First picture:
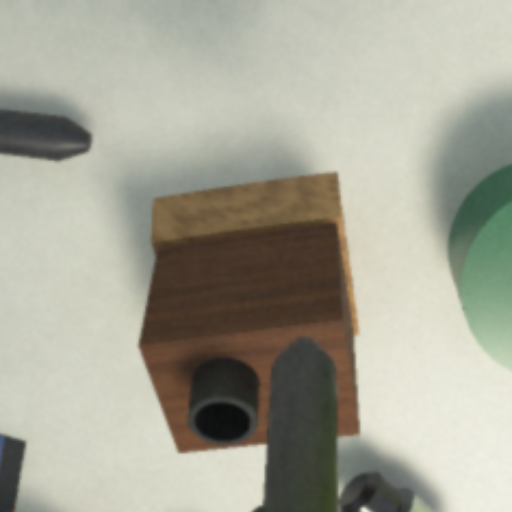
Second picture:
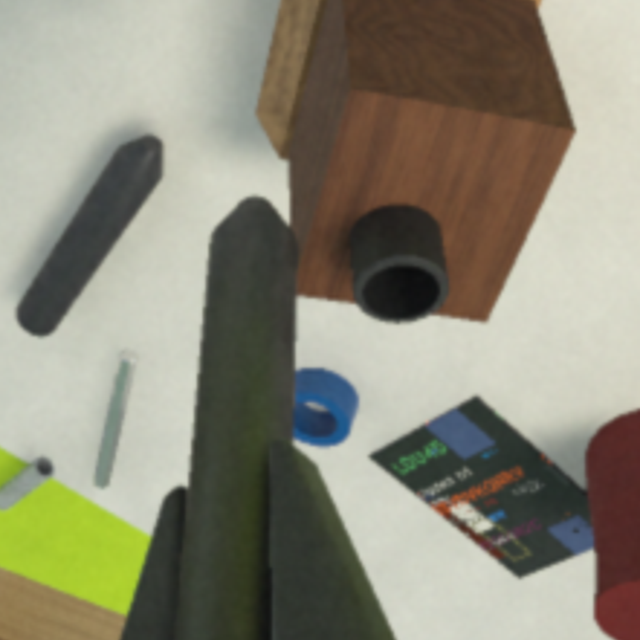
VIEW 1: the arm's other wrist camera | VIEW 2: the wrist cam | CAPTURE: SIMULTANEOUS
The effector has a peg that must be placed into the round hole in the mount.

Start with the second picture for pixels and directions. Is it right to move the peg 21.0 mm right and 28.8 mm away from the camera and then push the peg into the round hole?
Yes. It's already straight, so go ahead.

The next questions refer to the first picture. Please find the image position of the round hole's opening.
(222, 422)

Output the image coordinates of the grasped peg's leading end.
(304, 347)

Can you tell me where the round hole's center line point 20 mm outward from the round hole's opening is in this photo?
(216, 491)

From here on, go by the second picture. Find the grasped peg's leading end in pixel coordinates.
(255, 209)

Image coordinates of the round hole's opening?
(401, 292)

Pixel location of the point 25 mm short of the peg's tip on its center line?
(248, 345)

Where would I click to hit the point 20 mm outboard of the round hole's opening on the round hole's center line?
(410, 388)

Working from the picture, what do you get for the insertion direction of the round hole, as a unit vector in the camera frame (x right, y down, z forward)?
[0.03, -0.81, 0.58]

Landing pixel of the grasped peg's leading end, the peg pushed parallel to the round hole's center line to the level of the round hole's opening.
(255, 161)

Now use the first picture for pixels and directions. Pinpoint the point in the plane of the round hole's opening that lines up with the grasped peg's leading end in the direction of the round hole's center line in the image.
(304, 312)
